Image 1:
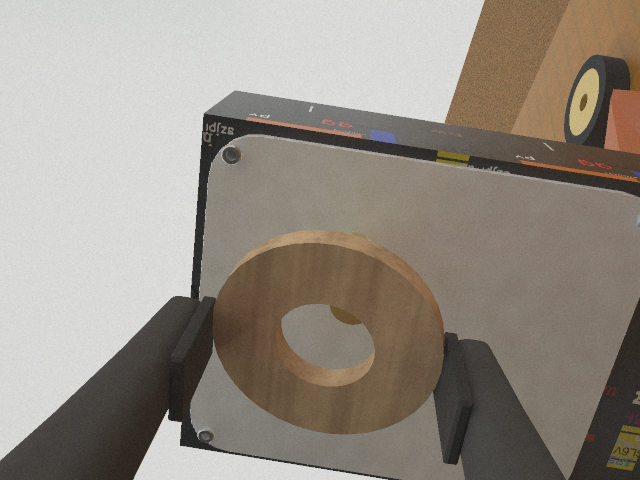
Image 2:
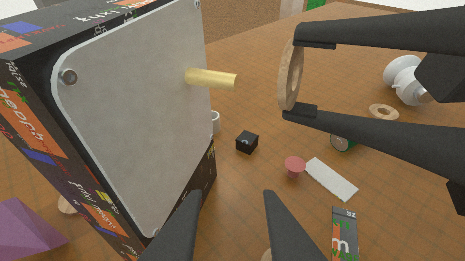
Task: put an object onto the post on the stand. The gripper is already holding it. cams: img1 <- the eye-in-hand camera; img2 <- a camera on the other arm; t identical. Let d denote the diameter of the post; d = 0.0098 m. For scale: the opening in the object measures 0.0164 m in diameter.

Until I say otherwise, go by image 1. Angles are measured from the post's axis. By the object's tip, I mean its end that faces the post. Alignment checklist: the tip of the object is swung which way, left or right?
right
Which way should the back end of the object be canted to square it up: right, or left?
It should be canted right.
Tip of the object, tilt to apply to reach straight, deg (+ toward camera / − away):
-7°
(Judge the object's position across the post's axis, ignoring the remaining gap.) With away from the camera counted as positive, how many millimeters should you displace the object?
8.8 mm
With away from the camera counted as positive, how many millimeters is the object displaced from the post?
-8.8 mm
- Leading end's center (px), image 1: (329, 330)
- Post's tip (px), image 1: (352, 304)
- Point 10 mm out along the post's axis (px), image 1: (351, 328)
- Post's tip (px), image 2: (236, 83)
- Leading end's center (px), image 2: (287, 75)
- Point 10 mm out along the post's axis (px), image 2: (253, 85)
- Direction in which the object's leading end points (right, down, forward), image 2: [-0.89, -0.19, 0.41]
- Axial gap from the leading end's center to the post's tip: 26.4 mm
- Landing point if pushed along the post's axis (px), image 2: (240, 68)
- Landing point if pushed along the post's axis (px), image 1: (335, 265)
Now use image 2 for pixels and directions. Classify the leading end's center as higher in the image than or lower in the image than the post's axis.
Higher
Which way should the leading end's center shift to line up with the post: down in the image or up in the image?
Down
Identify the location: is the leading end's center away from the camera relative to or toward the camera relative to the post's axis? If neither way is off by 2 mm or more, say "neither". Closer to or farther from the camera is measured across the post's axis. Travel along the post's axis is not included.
Away
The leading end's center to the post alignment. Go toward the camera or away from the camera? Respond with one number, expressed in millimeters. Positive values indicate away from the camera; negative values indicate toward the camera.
-4.8
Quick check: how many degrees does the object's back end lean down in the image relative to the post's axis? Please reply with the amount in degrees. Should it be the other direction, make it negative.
-2
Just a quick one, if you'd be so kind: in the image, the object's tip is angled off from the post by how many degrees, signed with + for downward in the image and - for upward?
+2°
